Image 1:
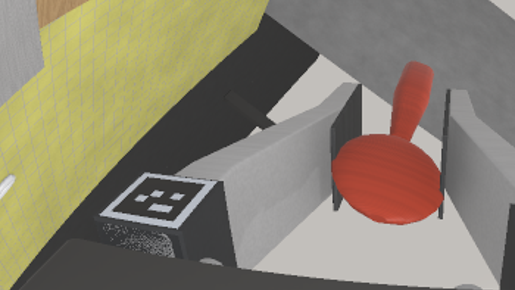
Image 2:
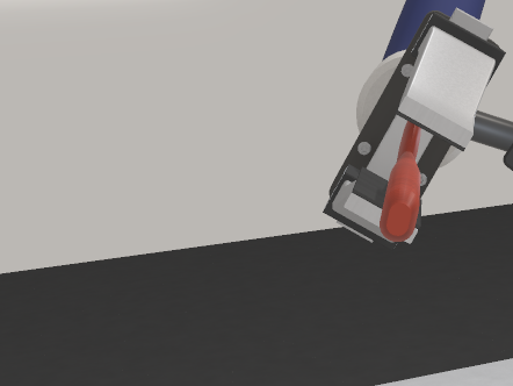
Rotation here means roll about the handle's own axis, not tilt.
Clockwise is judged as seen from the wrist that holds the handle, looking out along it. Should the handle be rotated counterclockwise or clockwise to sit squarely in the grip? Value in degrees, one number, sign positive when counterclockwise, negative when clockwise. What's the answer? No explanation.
+16
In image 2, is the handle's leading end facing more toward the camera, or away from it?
toward
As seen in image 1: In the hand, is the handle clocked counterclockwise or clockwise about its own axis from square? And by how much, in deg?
clockwise, 16°
